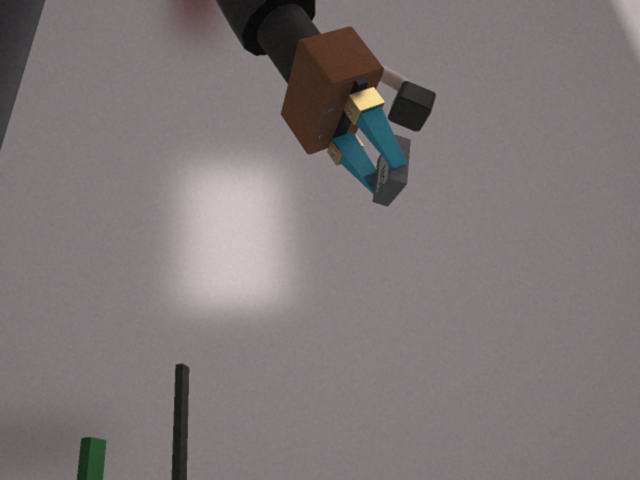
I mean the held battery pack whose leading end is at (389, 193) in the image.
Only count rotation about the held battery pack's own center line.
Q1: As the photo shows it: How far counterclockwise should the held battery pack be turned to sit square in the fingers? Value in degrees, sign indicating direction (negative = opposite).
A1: 5.0

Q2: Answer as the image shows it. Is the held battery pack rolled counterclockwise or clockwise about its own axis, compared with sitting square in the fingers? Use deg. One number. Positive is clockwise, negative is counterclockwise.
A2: 5.0
